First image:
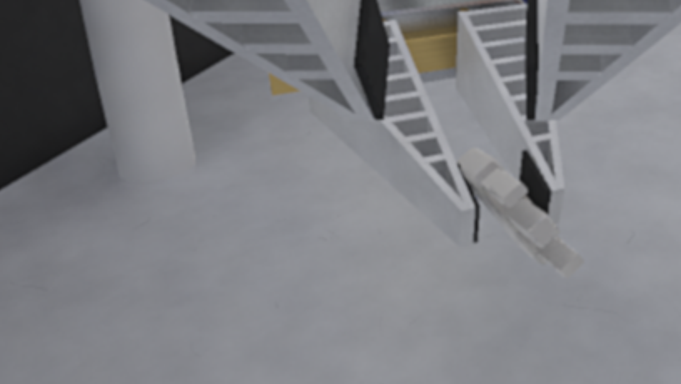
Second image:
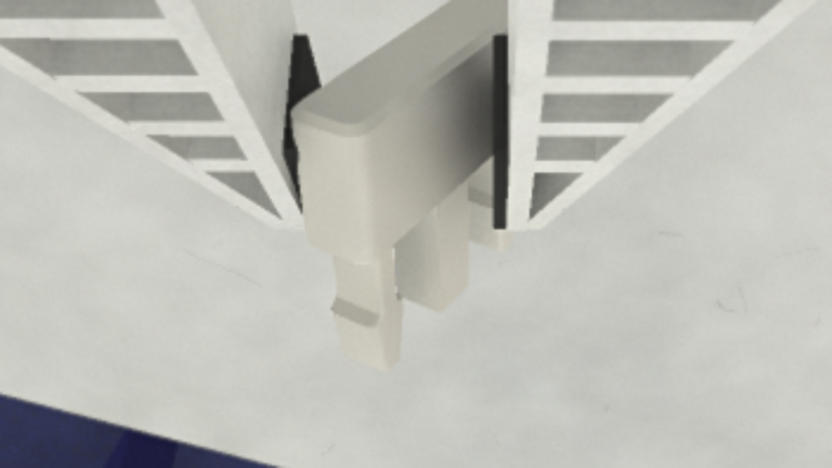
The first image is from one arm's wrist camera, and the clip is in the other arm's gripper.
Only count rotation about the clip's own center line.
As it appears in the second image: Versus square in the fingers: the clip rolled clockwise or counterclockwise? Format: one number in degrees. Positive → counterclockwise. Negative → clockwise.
-31
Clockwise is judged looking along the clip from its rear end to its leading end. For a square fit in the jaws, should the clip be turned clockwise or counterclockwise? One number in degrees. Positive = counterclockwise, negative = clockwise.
31
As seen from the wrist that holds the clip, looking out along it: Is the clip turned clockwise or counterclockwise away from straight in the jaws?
clockwise
